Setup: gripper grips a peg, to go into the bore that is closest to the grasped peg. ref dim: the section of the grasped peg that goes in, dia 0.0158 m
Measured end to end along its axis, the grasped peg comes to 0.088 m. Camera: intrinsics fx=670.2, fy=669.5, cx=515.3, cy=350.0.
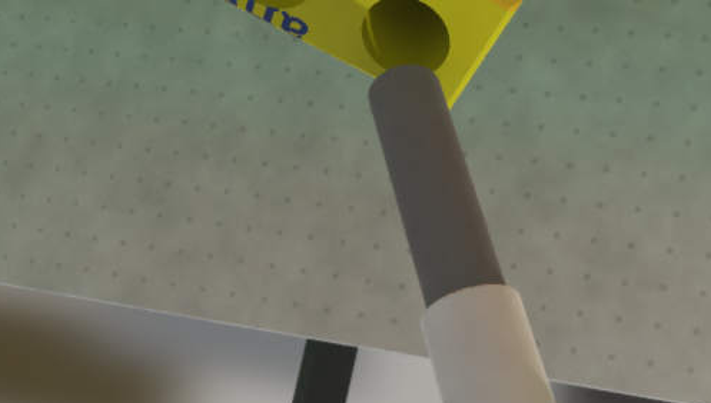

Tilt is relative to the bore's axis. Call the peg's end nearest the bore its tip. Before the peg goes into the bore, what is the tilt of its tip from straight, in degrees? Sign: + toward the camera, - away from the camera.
+6°
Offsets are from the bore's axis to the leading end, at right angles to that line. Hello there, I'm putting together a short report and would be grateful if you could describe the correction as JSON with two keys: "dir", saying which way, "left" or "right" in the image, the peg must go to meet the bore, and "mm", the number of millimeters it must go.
{"dir": "left", "mm": 1.7}
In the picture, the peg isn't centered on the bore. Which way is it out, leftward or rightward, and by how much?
Rightward, 1.7 mm
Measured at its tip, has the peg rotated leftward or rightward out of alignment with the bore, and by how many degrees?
Leftward, 21°
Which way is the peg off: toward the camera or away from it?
Away from the camera, 7.2 mm.
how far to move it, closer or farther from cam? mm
closer, 7.2 mm
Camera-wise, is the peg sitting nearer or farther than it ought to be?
farther
